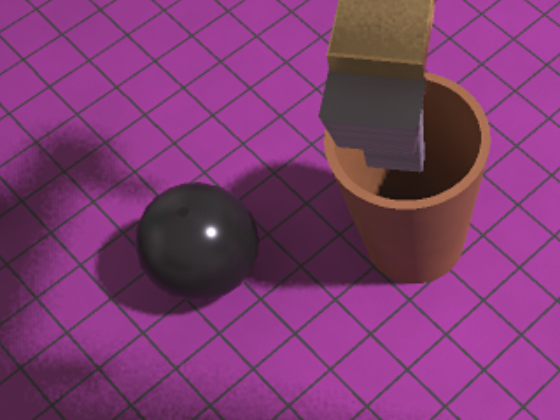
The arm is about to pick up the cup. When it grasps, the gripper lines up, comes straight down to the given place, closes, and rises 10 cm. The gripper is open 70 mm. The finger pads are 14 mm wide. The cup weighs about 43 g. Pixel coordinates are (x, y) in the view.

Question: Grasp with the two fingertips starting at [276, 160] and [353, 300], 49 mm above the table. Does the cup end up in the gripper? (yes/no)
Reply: no
